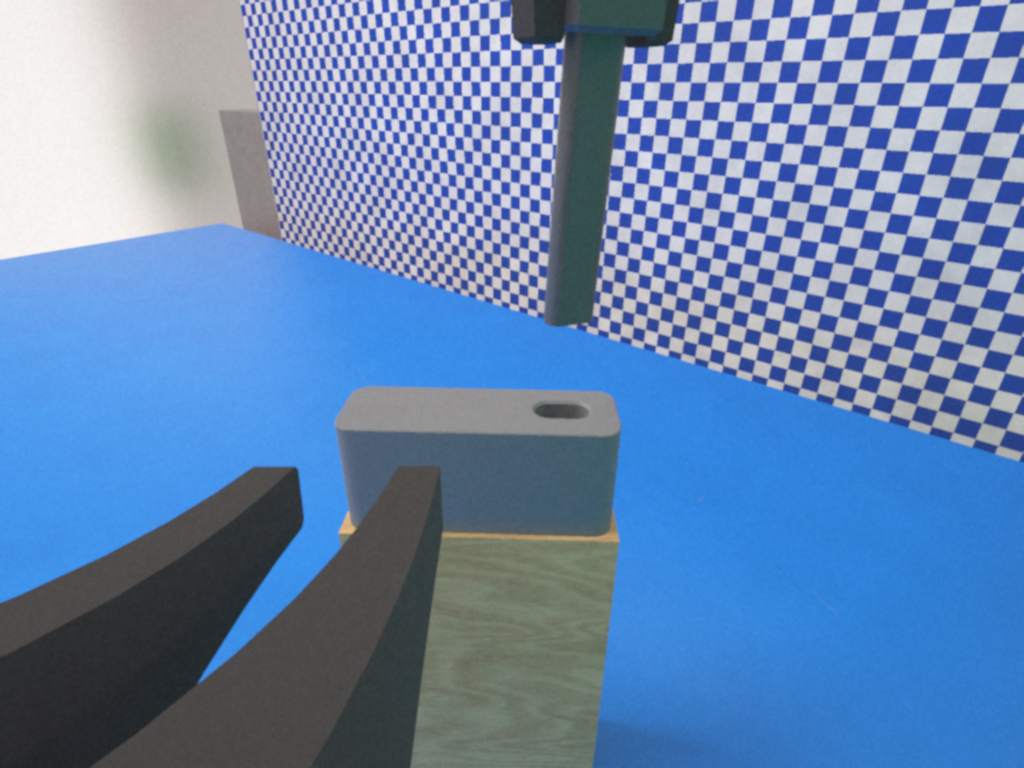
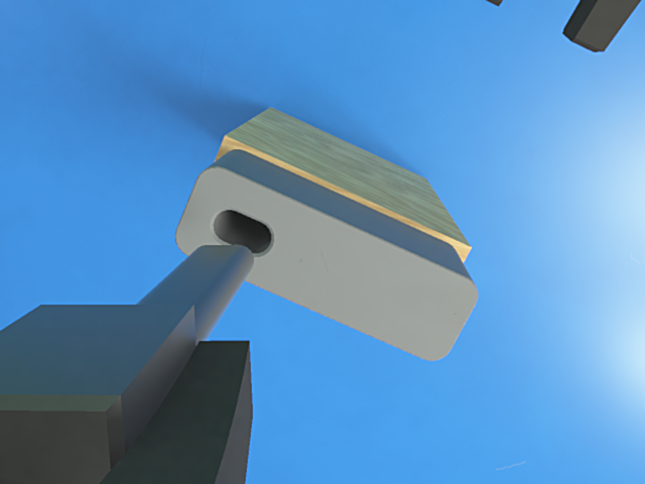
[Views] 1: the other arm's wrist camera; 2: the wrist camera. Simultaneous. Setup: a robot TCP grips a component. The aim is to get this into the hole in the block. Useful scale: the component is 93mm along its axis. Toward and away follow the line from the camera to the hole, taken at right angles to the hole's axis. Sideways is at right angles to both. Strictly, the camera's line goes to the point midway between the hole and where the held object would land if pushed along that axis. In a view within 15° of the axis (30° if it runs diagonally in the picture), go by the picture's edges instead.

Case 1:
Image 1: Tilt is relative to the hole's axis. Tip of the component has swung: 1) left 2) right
1
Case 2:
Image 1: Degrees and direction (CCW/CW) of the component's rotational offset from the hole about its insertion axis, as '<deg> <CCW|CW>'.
25 CCW
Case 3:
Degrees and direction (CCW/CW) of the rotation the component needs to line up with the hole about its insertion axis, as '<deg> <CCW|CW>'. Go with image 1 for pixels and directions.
25 CW
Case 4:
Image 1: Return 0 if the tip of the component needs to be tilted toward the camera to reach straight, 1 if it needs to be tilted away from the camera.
0
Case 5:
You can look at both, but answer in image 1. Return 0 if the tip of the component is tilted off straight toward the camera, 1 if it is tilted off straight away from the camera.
1
